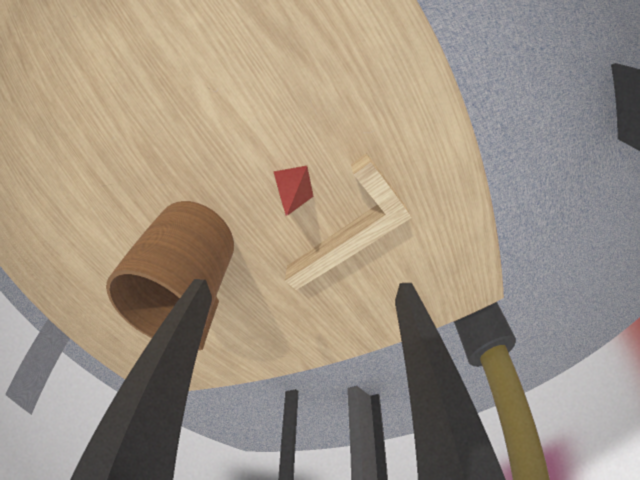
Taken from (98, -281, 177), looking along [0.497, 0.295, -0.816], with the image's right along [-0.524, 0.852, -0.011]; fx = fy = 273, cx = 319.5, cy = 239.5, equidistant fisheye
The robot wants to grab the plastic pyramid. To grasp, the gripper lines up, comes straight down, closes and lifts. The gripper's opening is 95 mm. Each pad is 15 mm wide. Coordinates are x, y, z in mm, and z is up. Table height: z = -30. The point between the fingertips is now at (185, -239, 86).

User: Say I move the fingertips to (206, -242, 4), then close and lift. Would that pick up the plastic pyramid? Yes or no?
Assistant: No

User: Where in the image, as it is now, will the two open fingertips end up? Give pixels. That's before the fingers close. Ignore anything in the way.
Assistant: (232, 229) and (354, 229)

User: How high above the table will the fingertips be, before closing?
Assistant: 34 mm

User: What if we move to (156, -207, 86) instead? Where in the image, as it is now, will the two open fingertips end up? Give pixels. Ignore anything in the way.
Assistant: (289, 281) and (475, 278)

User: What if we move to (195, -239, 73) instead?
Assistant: (211, 282) and (379, 286)

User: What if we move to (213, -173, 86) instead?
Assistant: (296, 354) and (437, 349)

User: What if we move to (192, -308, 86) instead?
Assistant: (99, 240) and (261, 242)

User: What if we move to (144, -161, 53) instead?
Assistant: (373, 259) and (502, 257)

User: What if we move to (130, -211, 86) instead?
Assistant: (309, 236) and (507, 239)

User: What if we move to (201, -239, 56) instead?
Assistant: (216, 269) and (370, 272)

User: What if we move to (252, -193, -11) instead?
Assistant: (265, 276) and (365, 277)
